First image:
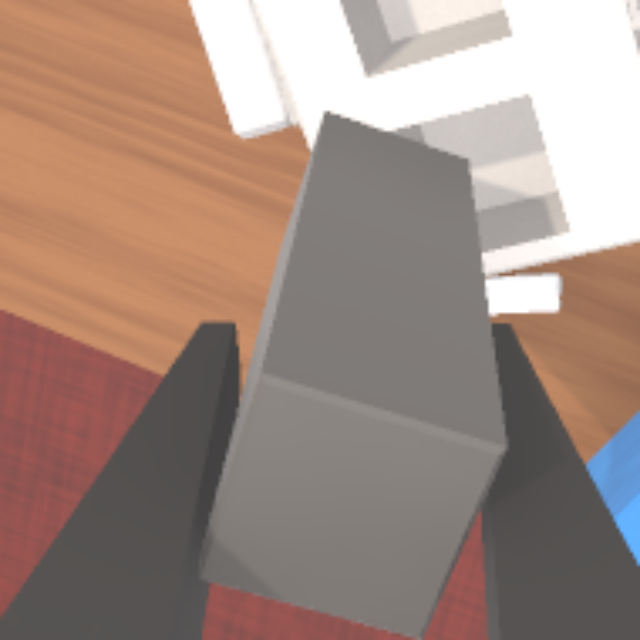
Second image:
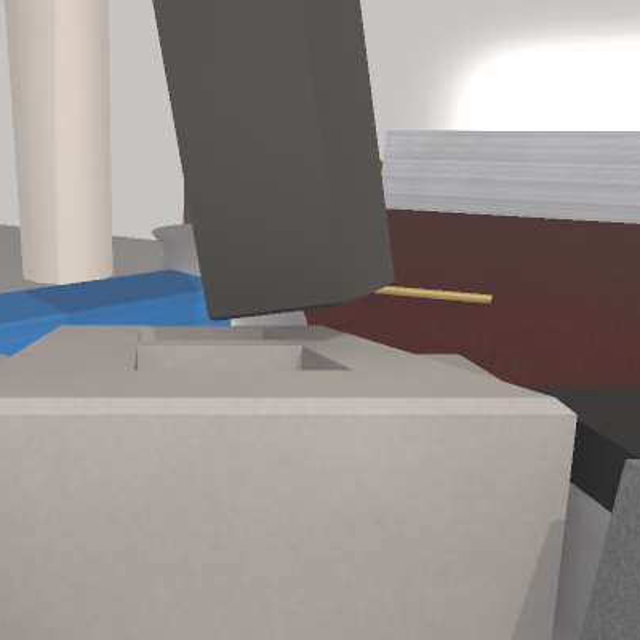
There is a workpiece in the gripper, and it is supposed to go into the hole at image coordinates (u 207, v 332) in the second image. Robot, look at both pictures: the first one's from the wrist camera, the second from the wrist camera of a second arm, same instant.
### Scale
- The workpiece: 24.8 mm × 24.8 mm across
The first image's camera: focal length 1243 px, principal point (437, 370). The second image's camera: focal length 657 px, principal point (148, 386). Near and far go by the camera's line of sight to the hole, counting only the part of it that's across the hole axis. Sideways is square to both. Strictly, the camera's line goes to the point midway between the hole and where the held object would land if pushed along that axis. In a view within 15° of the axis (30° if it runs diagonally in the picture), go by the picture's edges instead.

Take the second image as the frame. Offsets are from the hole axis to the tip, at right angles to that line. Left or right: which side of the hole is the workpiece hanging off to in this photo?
right

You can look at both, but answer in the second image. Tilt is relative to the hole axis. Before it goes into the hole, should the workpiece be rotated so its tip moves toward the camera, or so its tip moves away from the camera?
It should be rotated so its tip moves toward the camera.

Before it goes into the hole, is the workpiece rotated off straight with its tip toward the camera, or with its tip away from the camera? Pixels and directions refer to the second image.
It's rotated with its tip away from the camera.

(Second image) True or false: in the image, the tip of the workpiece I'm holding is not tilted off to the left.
True
